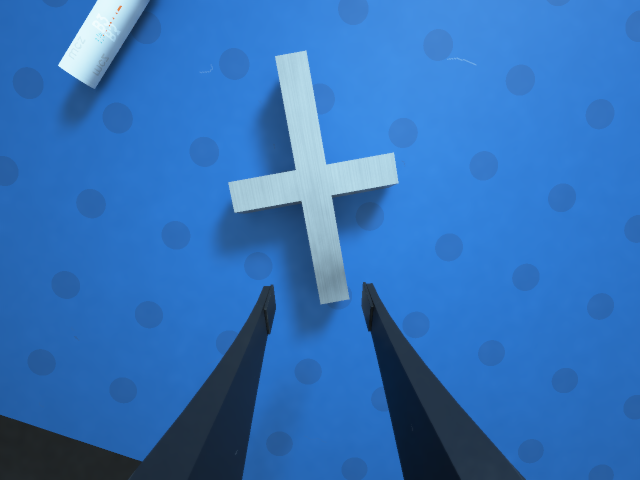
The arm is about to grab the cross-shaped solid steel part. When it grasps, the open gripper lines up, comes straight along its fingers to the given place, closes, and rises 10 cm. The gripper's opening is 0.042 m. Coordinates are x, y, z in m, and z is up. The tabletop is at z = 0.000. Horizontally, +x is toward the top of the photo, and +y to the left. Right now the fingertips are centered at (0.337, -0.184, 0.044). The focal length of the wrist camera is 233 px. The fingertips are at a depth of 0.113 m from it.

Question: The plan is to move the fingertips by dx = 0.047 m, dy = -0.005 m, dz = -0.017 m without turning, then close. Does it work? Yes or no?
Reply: No

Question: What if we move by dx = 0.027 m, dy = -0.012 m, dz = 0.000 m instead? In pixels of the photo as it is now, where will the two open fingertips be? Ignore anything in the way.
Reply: (299, 239) and (387, 237)

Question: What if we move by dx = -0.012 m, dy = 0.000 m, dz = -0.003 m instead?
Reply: (276, 318) and (360, 316)
